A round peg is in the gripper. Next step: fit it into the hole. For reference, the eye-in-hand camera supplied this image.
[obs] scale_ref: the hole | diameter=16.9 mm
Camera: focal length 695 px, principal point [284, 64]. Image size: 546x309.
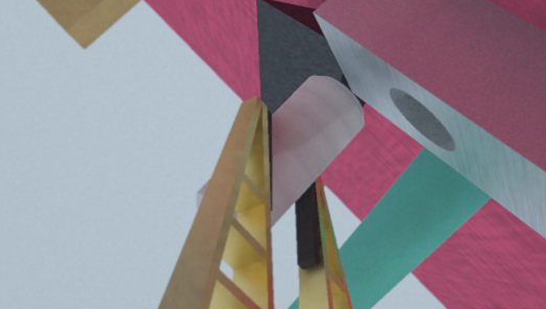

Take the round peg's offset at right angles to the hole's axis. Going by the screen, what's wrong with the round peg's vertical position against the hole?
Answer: It's high
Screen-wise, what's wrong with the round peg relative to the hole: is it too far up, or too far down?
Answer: It's too far up on the screen.
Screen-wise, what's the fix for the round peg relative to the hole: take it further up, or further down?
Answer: Take it further down on the screen.
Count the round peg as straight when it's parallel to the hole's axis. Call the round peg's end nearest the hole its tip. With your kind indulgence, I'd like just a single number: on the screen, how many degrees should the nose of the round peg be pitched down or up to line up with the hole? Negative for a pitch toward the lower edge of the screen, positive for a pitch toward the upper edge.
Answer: -3°
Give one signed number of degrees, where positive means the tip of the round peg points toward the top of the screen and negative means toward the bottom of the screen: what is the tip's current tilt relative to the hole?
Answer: 3
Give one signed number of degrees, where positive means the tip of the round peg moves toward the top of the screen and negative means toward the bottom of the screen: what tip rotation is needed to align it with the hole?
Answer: -3
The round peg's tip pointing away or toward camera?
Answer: away
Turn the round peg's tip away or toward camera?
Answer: toward
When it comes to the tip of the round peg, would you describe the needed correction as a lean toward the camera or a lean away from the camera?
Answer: Toward
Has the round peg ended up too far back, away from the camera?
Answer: Yes
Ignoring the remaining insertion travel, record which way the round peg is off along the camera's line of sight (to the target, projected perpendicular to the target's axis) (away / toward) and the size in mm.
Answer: Away, 14.6 mm
